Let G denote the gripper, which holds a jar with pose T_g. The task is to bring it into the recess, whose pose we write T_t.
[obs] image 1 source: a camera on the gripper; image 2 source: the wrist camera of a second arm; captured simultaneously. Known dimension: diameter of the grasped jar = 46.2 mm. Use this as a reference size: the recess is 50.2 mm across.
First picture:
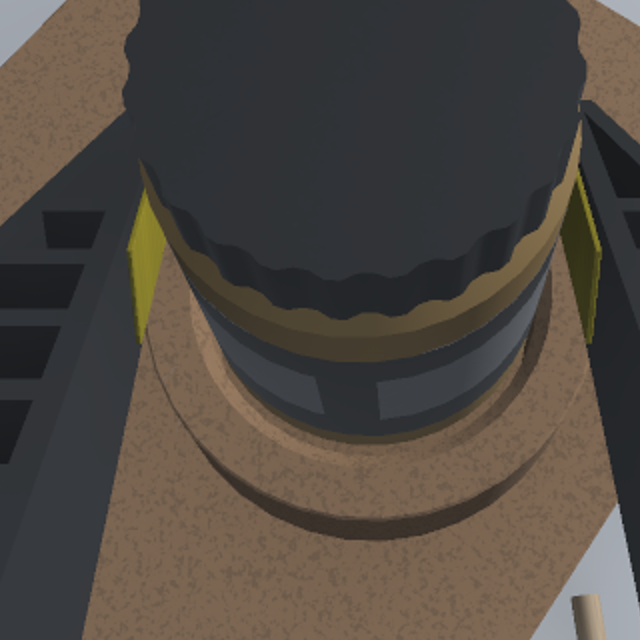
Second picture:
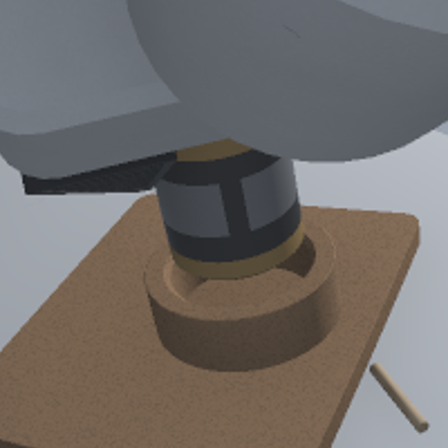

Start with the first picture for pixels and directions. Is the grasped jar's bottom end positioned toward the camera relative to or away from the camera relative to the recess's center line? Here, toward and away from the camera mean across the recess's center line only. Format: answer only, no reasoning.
Toward
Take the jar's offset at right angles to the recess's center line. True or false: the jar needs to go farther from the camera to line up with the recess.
True
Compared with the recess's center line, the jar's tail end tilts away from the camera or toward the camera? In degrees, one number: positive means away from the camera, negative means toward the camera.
0
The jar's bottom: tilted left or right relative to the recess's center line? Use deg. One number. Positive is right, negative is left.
1
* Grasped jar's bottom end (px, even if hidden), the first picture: (372, 282)
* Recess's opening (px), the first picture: (370, 281)
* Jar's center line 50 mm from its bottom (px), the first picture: (360, 138)
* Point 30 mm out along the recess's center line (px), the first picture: (368, 208)
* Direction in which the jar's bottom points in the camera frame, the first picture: [0.03, 0.46, 0.89]
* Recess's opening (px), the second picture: (239, 261)
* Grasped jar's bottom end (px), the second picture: (238, 244)
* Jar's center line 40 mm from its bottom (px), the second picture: (217, 141)
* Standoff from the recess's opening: 8.6 mm
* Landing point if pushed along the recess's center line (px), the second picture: (241, 265)
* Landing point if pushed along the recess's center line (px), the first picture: (372, 300)
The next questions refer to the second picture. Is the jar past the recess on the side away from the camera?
No
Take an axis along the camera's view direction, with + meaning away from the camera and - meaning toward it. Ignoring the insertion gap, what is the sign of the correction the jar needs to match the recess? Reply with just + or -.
+
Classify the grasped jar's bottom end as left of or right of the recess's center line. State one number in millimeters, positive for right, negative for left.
0.7
